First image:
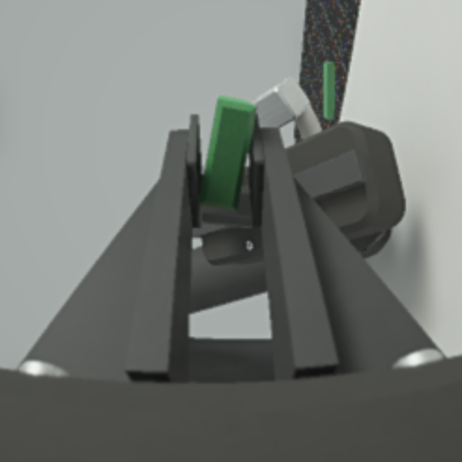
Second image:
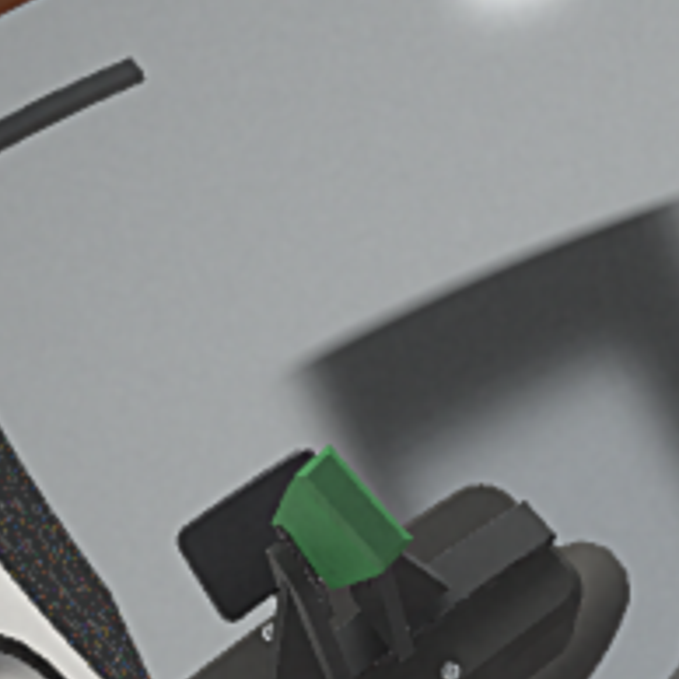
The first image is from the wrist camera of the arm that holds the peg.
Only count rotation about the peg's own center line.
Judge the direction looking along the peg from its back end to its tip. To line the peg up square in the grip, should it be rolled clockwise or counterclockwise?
counterclockwise
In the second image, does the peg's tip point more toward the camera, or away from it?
toward
